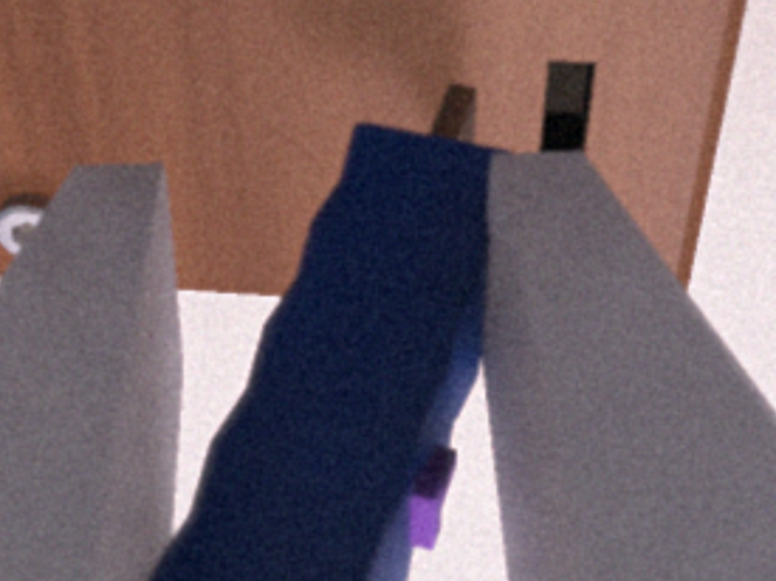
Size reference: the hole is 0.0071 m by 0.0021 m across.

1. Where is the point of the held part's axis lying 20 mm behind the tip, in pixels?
[329, 474]

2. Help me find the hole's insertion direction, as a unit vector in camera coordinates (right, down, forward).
[0.14, -0.71, 0.69]

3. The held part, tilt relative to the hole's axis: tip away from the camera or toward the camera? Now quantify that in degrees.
toward, 1°

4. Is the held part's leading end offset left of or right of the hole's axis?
left

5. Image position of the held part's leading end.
[462, 134]

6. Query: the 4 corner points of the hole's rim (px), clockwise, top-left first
[548, 60], [596, 62], [581, 179], [536, 176]

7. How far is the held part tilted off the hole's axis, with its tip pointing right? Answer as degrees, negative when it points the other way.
12

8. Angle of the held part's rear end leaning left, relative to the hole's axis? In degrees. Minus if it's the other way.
12

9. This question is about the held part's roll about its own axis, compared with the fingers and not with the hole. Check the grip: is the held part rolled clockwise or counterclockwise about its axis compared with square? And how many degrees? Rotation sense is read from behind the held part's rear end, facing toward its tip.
0°

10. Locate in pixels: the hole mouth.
[565, 121]

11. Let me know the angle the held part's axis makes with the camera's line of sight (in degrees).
44°

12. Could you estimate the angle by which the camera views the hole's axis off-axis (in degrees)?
41°

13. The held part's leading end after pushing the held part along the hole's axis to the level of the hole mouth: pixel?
[463, 116]
